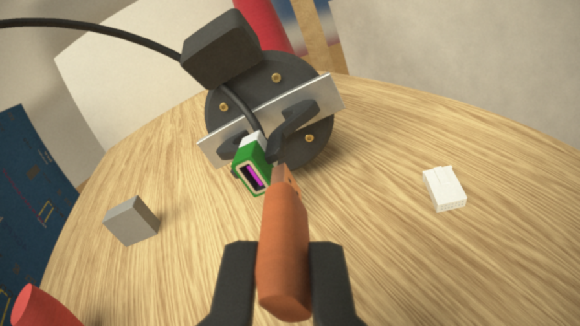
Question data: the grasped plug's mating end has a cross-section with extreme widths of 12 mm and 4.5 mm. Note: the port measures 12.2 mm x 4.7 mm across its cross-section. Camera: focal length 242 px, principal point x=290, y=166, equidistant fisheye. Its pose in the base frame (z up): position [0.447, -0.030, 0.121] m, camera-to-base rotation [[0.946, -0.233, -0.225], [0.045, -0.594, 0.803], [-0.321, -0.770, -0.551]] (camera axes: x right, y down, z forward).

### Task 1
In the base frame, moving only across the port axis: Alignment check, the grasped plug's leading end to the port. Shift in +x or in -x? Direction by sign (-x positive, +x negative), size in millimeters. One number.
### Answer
14.4

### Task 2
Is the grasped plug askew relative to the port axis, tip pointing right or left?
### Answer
left

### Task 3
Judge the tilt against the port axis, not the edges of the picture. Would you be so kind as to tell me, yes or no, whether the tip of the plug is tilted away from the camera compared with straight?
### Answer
Yes

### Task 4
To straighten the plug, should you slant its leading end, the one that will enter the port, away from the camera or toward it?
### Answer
toward

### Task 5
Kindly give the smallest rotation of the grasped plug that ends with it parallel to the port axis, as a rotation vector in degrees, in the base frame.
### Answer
[1, 0, -3]

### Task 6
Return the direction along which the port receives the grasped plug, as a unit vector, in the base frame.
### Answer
[-0.04, 1.00, -0.06]

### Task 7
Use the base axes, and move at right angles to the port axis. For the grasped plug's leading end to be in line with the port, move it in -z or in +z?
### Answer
-z

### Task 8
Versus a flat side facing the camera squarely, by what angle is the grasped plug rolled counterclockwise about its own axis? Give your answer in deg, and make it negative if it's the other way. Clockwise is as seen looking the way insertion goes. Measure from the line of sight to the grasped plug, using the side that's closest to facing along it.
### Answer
27

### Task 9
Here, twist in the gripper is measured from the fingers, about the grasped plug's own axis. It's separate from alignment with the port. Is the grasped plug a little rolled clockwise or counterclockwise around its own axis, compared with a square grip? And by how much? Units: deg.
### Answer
counterclockwise, 27 degrees

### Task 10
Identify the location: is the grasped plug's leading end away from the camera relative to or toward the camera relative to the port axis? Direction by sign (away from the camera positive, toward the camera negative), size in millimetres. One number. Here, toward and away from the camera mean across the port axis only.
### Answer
-8.7

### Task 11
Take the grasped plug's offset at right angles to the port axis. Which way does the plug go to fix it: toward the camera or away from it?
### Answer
Away from the camera, 8.7 mm.

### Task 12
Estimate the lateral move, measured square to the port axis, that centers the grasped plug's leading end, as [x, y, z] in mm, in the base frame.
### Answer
[-14.4, -0.7, -1.8]

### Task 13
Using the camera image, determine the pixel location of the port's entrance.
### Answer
x=252, y=178

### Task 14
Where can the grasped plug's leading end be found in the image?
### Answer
x=286, y=179

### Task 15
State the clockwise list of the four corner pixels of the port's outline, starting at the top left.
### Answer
x=238, y=168, x=249, y=163, x=266, y=187, x=256, y=191

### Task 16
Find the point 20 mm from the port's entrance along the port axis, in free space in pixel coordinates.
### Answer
x=242, y=215

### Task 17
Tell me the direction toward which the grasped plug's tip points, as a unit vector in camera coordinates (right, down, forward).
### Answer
[-0.01, -0.51, 0.86]

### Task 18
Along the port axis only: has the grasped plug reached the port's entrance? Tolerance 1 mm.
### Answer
no

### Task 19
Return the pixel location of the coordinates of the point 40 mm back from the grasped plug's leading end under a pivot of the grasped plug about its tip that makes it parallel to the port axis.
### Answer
x=279, y=295

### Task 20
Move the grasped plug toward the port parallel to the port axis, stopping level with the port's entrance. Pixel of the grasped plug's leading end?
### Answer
x=288, y=164
